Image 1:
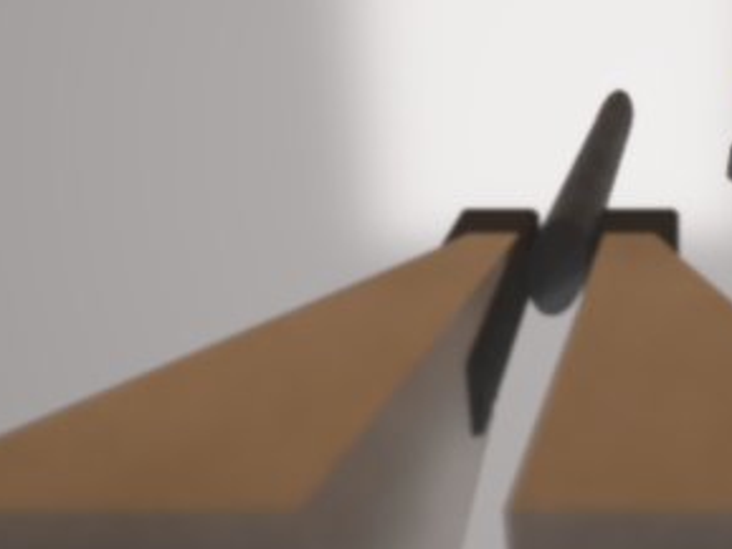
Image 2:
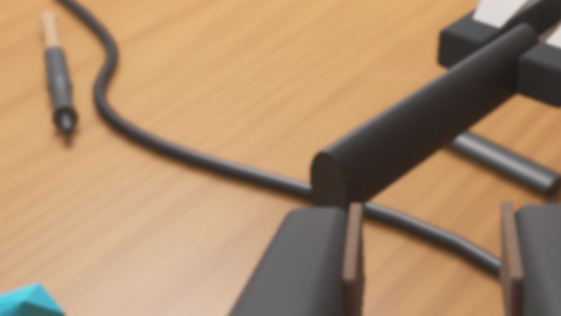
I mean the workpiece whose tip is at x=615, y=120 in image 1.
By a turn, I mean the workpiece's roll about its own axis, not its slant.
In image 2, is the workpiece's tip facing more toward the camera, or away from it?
Toward
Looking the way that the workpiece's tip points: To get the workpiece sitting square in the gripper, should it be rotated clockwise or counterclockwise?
Counterclockwise
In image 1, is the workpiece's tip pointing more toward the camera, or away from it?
Away
